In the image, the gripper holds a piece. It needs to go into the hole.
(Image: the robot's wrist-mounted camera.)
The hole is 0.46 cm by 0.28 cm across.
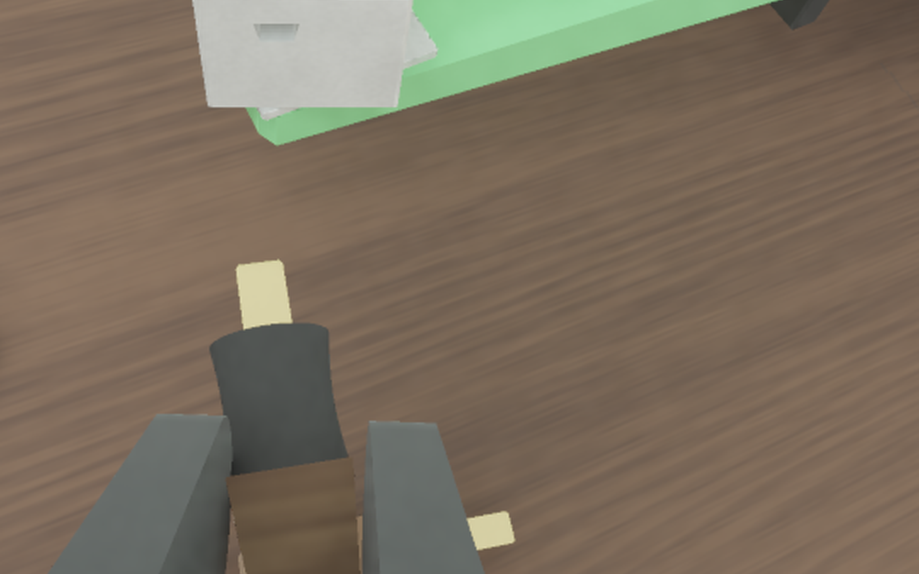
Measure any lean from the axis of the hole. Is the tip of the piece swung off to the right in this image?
No.
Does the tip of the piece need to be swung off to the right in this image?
Yes.
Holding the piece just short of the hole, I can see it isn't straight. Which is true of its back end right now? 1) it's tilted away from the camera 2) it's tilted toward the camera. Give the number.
2
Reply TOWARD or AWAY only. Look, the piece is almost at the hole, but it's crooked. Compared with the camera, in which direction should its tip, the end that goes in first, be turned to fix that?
TOWARD
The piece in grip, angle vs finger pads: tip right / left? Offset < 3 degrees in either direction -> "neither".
Left
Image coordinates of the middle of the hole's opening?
x=276, y=32
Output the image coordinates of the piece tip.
x=259, y=268
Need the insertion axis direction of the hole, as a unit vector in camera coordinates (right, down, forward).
[-0.04, -0.88, 0.48]
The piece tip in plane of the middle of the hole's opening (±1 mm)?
No
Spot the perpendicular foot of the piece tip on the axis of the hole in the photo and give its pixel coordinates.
x=274, y=267
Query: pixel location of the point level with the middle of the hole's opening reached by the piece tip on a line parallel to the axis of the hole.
x=263, y=33
